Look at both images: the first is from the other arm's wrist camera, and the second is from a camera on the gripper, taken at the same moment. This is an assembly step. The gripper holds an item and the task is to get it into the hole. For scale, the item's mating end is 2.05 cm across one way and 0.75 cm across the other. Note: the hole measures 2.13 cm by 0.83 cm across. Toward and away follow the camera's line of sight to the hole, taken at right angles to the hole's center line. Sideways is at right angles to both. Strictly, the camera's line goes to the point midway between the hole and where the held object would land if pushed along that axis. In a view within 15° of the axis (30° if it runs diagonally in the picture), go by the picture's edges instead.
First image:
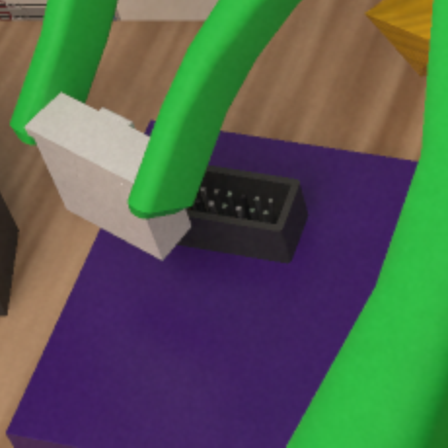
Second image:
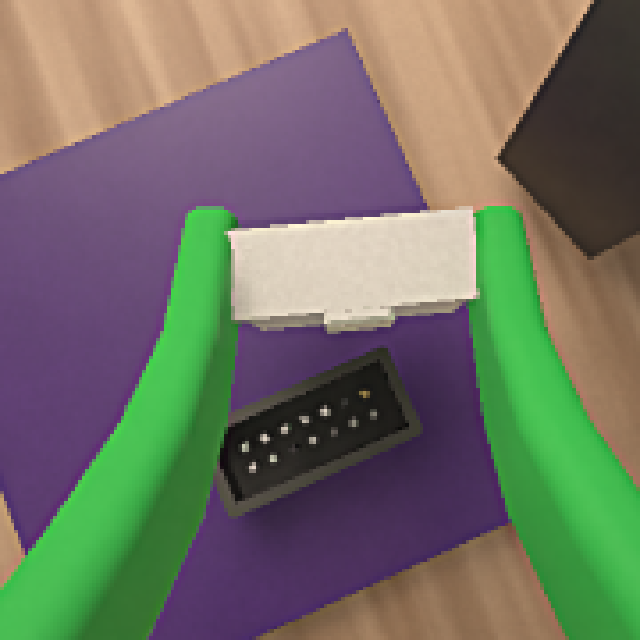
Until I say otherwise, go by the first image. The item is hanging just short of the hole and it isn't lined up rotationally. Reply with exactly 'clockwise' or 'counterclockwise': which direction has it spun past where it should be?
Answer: clockwise

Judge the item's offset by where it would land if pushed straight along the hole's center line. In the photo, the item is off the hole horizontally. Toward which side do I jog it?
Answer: The right side

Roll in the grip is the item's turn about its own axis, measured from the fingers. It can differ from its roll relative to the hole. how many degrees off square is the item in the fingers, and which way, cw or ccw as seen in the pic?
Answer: 5° ccw

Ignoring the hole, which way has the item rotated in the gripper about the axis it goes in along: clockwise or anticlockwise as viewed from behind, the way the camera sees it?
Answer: anticlockwise

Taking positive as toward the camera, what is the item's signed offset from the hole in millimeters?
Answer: +3.3 mm

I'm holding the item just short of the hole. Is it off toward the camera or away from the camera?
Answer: It's off toward the camera.

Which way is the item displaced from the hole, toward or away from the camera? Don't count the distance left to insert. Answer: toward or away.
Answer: toward
